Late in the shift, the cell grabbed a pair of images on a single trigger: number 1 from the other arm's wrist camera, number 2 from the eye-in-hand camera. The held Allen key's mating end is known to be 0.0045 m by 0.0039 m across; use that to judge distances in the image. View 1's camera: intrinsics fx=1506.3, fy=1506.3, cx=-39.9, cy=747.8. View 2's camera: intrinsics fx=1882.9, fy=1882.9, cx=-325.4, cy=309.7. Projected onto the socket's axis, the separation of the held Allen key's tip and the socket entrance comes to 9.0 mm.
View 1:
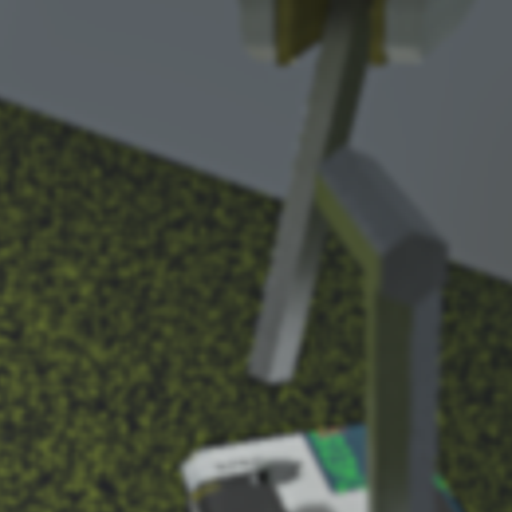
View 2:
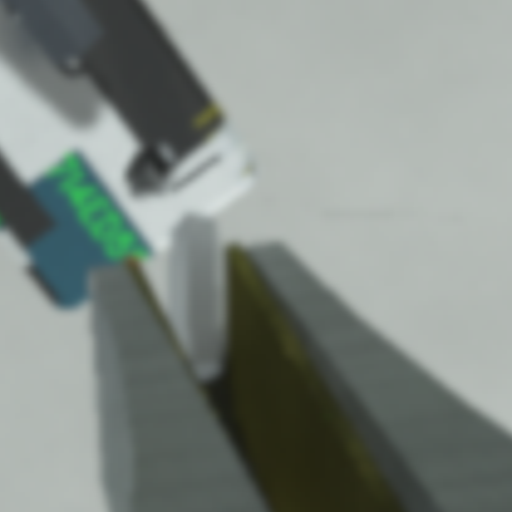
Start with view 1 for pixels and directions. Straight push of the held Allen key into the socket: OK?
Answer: No. Tilt the held Allen key's tail end 12.8° left and 12.6° away from the camera, pivoting on its tip. Turn it 15.0° counterclockwise, as seen from its tail end. Shift the held Allen key 3.1 mm toward the camera. Then push it straight in.
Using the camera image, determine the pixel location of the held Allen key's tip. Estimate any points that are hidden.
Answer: (270, 370)
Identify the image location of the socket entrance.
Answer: (278, 471)
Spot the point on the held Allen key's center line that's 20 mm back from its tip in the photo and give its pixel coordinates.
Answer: (316, 174)
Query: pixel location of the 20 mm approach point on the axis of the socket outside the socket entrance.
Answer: (269, 268)
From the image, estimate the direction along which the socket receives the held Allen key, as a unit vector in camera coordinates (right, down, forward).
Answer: [0.16, 0.78, 0.60]
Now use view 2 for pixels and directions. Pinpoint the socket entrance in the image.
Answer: (148, 172)
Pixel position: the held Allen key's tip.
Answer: (195, 234)
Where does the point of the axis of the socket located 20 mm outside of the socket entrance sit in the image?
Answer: (218, 254)
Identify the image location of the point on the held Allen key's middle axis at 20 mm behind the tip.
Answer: (197, 306)
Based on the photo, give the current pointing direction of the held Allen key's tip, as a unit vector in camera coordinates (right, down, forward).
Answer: [0.25, -0.31, 0.92]
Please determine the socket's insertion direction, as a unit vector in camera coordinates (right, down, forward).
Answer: [-0.05, -0.40, 0.92]
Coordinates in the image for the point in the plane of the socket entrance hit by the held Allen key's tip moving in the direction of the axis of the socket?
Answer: (165, 198)
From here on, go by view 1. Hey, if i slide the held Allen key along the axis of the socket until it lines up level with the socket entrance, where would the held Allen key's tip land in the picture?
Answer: (273, 456)
